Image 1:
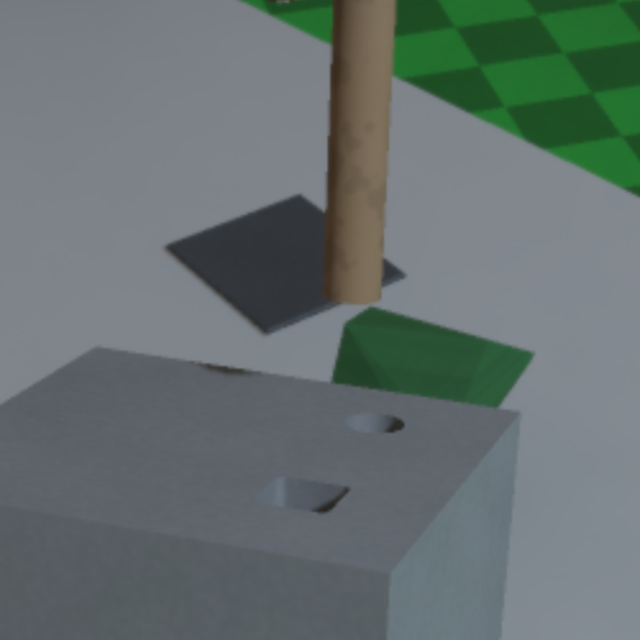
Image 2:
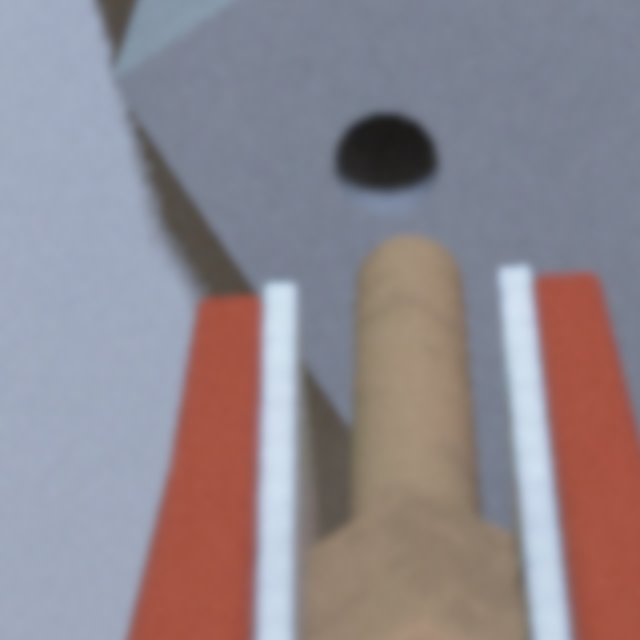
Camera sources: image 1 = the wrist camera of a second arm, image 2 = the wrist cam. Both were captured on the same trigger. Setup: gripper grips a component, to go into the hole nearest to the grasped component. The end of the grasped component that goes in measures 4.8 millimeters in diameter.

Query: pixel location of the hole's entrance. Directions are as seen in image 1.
(375, 423)

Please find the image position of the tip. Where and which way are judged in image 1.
(351, 296)

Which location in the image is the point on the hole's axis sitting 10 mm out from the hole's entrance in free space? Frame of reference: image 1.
(380, 306)

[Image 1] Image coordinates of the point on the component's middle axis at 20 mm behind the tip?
(362, 40)

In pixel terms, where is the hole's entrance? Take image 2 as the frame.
(386, 163)

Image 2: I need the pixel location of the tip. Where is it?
(409, 288)

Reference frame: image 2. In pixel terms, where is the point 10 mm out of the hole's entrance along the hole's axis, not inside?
(386, 229)

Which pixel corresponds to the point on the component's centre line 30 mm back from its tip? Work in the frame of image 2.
(417, 582)

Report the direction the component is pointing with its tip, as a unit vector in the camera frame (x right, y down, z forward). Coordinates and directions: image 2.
[-0.01, -0.09, 1.00]

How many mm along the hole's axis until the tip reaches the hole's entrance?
10.3 mm

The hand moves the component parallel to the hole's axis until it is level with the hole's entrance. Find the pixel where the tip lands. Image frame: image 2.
(407, 216)

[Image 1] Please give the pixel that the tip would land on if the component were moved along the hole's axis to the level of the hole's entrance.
(346, 416)

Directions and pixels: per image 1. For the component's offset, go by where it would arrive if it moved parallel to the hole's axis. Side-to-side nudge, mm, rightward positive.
2.4 mm

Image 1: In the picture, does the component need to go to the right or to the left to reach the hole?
It needs to go to the right.

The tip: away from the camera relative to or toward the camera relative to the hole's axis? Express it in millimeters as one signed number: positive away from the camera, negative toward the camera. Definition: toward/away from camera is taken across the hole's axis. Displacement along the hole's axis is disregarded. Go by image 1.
1.4

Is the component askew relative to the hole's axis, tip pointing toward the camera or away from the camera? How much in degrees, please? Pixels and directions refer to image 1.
0°
